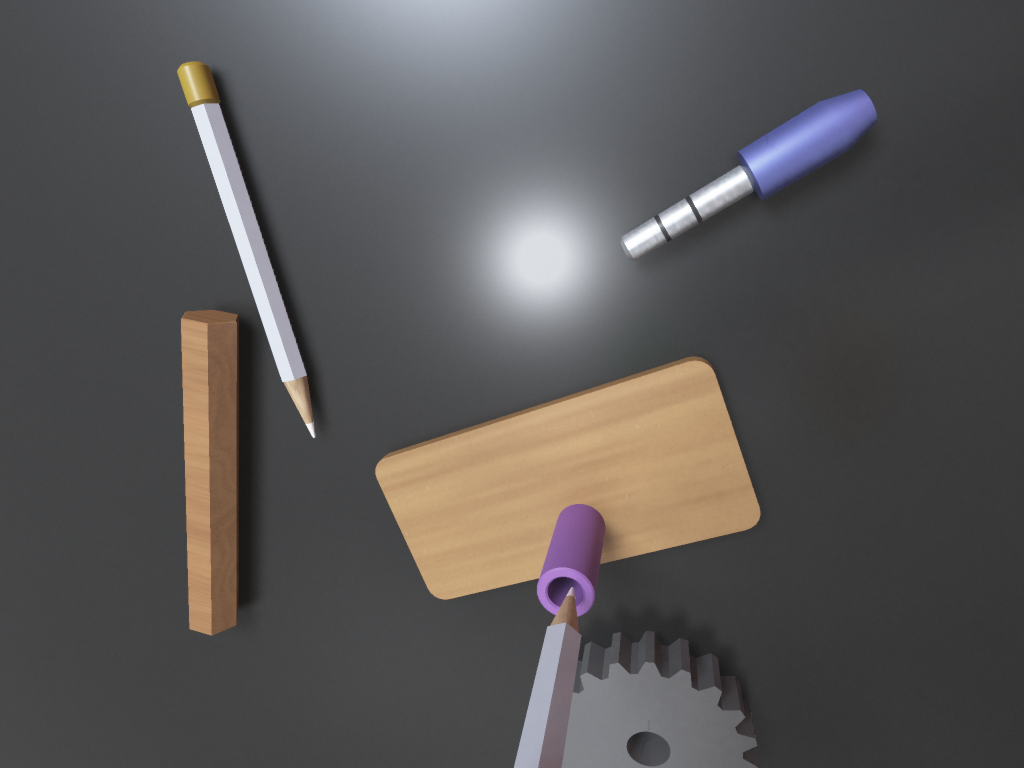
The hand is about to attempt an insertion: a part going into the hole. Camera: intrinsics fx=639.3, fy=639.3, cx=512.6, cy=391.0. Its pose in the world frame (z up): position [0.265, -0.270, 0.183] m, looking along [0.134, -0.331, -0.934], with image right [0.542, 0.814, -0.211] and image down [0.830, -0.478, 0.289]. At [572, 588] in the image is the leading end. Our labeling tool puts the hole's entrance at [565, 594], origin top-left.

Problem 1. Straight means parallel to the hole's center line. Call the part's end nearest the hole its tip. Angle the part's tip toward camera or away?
toward

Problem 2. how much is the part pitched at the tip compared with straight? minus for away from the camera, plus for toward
-2°

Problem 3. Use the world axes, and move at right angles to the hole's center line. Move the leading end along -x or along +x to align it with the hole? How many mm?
+x, 1 mm

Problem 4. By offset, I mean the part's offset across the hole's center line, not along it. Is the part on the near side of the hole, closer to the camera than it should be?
Yes

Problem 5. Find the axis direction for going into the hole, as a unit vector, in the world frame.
[0.00, 0.00, -1.00]

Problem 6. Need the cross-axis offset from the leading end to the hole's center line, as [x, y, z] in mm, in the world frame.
[1.2, -2.8, 0.0]

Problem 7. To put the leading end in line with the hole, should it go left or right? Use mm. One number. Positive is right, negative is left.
-1

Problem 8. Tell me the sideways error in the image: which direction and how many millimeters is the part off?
Right, 1 mm

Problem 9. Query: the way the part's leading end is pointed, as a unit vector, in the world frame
[0.02, -0.04, -1.00]

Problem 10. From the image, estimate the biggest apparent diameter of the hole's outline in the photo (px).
37 px

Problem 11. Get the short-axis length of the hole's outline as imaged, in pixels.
31 px

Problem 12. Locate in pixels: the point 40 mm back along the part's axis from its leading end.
[545, 727]

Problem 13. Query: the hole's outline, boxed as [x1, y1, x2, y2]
[547, 578, 583, 609]

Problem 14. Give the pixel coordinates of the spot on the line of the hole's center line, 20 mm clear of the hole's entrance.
[551, 655]

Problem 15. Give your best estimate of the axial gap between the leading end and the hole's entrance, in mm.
1 mm

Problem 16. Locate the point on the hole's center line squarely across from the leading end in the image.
[564, 597]

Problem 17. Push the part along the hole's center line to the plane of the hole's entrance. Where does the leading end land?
[573, 585]
